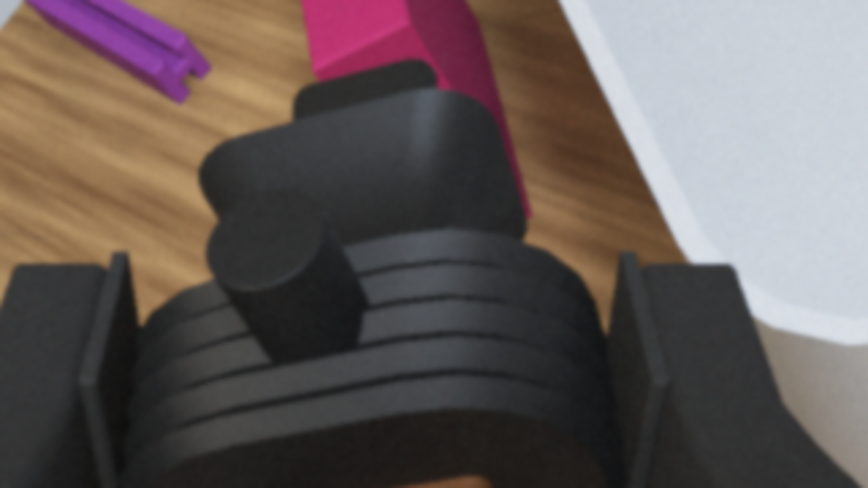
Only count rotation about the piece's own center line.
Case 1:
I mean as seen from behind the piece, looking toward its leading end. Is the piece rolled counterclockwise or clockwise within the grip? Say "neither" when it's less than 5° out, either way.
Counterclockwise
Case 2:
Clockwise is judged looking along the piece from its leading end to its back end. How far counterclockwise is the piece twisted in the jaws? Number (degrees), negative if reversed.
-17
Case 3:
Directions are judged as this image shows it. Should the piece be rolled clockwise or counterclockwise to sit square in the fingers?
Clockwise
